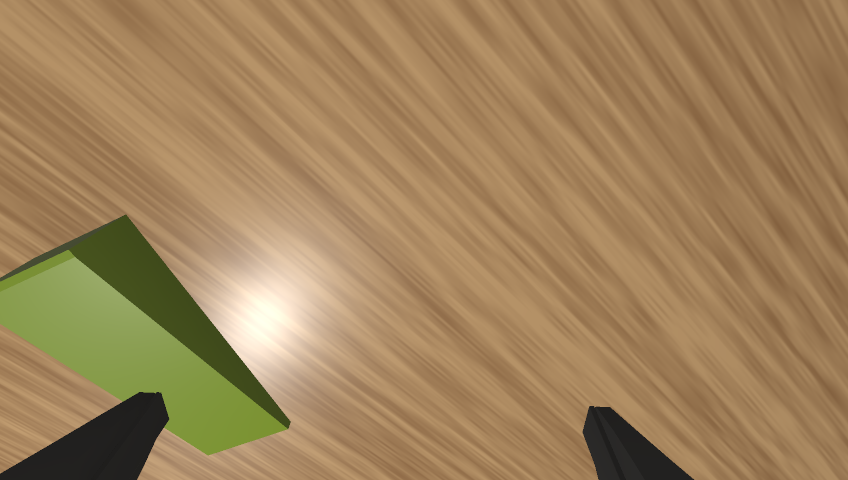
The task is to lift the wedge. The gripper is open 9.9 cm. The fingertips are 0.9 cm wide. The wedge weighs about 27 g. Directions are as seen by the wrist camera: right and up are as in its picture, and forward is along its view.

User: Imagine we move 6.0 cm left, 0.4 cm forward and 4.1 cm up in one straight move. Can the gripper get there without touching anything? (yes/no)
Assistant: no
